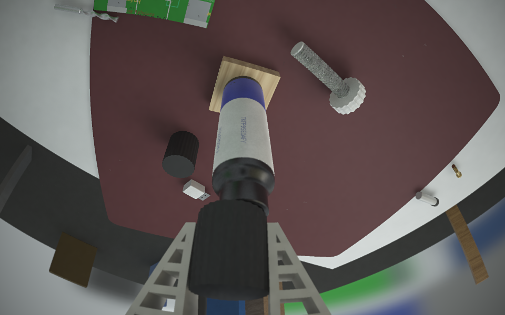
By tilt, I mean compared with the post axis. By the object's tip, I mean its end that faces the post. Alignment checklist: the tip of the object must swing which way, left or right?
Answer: left
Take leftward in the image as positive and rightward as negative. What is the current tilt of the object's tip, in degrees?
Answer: -2°
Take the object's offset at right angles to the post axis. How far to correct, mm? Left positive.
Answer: -4.5 mm
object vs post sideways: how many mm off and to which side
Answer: 4.5 mm, left
